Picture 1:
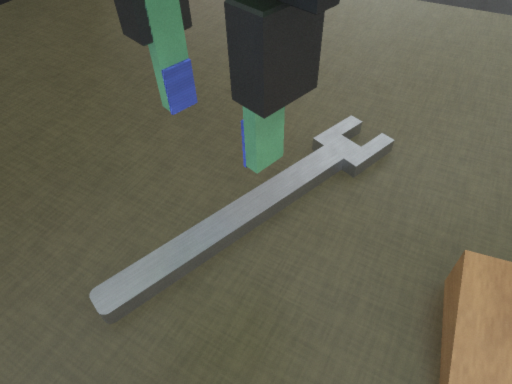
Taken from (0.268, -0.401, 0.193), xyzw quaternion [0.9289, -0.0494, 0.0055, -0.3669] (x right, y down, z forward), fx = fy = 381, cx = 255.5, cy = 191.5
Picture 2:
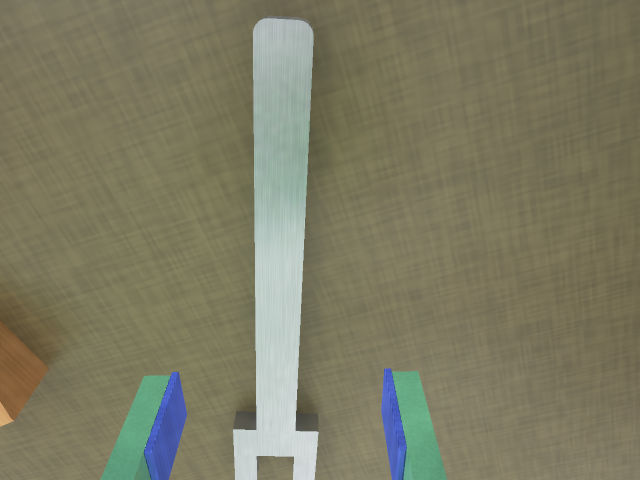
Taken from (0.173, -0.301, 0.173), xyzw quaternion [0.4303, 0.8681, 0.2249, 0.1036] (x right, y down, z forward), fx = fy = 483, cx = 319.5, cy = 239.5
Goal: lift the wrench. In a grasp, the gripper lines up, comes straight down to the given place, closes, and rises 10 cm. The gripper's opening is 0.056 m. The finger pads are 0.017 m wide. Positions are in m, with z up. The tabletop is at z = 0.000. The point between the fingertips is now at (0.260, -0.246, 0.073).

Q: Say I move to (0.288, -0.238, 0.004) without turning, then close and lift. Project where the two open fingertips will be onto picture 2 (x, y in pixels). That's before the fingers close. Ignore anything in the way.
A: (204, 318) and (333, 315)

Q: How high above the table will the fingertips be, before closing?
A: 0.004 m

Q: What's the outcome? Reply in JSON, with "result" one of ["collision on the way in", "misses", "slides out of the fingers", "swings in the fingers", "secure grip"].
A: {"result": "secure grip"}

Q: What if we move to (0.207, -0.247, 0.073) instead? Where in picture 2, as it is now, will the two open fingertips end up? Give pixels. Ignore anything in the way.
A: (292, 260) and (525, 256)

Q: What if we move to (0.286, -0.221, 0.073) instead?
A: (212, 474) and (389, 471)

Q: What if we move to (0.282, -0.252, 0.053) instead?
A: (148, 378) and (318, 375)
